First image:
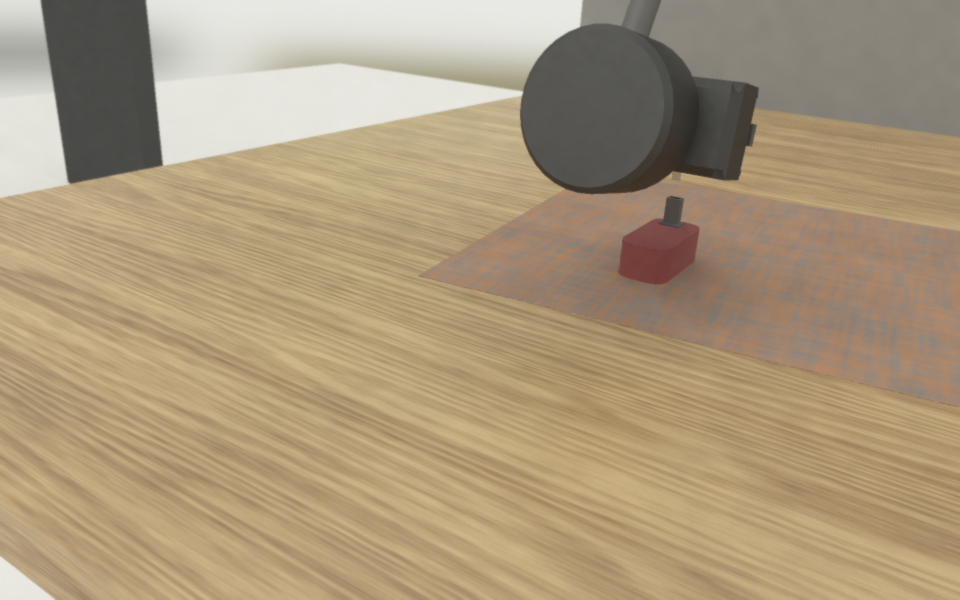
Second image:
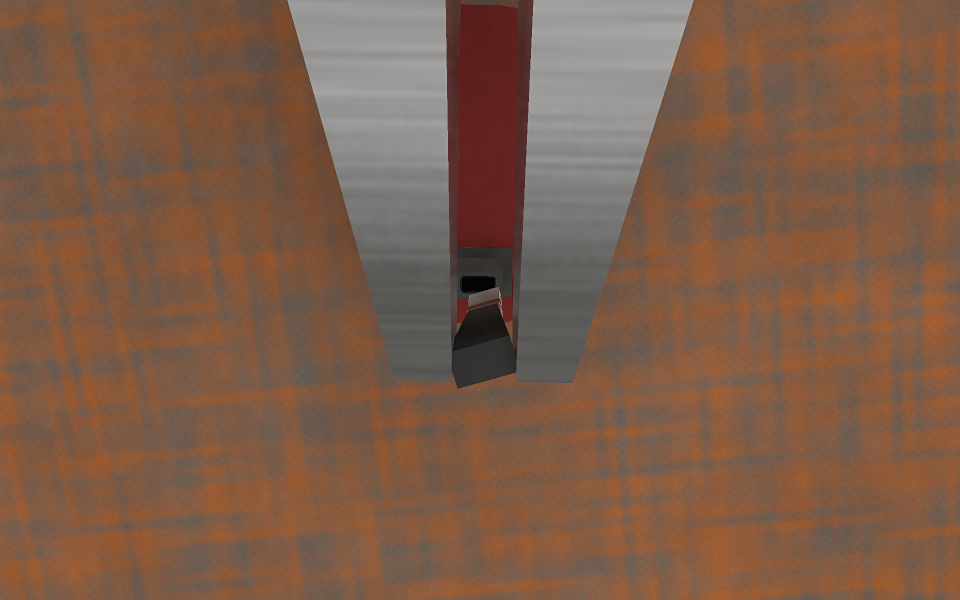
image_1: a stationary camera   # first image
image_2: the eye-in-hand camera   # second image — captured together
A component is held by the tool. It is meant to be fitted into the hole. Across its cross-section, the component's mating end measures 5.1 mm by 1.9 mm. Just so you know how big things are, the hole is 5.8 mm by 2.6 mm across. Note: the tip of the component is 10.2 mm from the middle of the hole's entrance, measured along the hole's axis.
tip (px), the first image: [675, 180]
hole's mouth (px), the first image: [675, 197]
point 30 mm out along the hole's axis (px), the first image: [683, 147]
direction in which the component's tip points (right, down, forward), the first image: [-0.06, 0.93, 0.37]
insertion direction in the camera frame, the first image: [-0.05, 0.92, 0.39]
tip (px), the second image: [485, 295]
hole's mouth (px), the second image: [478, 284]
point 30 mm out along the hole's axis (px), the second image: [473, 319]
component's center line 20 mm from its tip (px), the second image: [484, 324]
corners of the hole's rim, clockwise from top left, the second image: [461, 277], [494, 277], [494, 292], [461, 291]
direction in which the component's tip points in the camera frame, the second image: [0.01, -0.20, 0.98]
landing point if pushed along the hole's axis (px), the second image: [485, 285]
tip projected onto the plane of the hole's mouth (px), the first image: [673, 197]
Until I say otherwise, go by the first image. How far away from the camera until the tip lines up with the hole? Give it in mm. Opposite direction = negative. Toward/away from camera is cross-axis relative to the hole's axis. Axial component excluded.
-1
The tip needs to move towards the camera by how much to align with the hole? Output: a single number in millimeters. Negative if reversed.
1
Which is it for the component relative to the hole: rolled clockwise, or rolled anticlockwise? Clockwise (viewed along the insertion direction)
anticlockwise
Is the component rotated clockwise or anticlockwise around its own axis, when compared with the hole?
anticlockwise
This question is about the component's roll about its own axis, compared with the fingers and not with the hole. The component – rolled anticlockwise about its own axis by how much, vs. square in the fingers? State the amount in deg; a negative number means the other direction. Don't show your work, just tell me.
17
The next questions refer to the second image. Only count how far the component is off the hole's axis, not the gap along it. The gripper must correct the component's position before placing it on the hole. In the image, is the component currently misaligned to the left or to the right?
To the right
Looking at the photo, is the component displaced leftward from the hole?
No
